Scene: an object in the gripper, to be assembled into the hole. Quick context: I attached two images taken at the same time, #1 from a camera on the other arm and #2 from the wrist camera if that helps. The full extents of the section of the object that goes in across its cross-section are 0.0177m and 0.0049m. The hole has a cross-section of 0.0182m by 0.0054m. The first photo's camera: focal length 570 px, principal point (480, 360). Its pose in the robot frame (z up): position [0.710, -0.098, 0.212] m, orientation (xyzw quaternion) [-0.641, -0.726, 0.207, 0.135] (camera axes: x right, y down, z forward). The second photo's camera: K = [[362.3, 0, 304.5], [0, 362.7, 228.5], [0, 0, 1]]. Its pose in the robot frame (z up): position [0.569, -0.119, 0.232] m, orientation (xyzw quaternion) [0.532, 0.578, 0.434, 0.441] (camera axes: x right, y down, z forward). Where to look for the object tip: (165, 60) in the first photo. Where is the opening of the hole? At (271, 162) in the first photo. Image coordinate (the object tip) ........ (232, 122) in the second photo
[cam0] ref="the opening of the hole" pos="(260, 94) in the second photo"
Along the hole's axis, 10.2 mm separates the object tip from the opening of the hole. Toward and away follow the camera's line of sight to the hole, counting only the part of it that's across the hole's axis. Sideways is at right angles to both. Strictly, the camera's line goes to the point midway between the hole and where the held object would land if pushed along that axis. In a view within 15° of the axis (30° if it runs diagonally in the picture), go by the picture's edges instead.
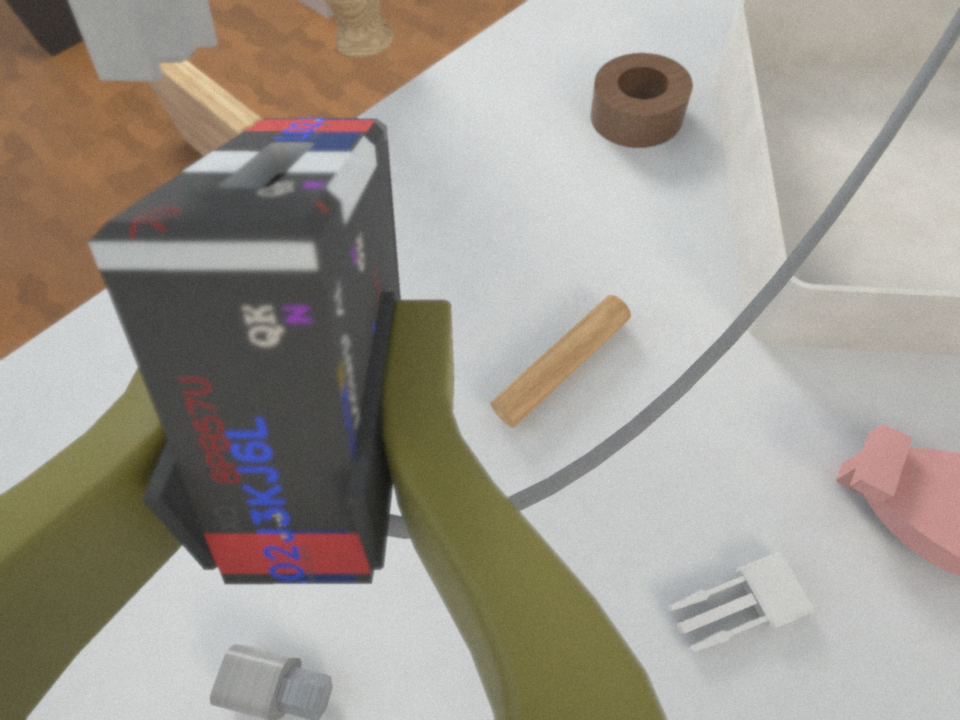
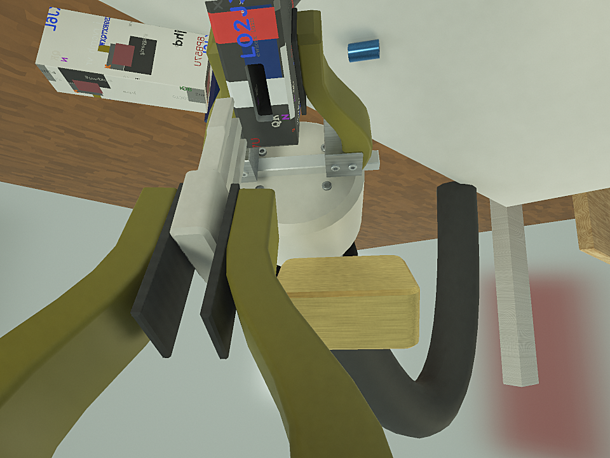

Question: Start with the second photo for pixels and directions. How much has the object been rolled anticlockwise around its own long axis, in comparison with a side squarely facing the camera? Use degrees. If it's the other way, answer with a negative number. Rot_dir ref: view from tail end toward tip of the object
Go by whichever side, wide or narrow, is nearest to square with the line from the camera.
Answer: +25

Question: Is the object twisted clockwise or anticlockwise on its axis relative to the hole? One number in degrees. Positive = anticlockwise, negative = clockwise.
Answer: +1

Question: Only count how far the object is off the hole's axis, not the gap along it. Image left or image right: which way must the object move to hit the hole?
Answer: Image right

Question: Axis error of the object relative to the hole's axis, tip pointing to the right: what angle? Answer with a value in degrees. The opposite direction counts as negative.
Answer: -3

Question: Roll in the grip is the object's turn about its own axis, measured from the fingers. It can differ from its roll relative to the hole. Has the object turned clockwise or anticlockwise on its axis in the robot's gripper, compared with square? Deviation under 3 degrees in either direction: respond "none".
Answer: Anticlockwise

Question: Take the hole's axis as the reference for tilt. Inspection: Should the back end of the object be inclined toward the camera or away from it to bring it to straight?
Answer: The back end should be inclined 5° toward the camera.

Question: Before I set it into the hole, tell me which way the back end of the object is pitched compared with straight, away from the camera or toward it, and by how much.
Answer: Away from the camera by 5°

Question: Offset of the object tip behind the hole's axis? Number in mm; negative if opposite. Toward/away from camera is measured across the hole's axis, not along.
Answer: +5.3

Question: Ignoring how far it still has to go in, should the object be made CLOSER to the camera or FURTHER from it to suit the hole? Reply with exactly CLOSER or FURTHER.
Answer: CLOSER
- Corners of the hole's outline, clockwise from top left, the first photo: (215, 187), (271, 142), (315, 142), (271, 187)
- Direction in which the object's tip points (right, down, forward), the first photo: [-0.01, 0.78, 0.63]
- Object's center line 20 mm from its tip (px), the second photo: (222, 172)
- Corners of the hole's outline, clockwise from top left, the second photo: (244, 64), (263, 63), (273, 120), (257, 122)
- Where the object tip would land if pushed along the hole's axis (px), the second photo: (237, 103)
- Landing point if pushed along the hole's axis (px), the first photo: (194, 168)

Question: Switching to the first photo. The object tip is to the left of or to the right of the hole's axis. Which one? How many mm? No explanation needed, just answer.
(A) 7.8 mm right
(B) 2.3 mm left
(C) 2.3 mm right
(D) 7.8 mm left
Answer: D

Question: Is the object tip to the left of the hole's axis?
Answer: Yes
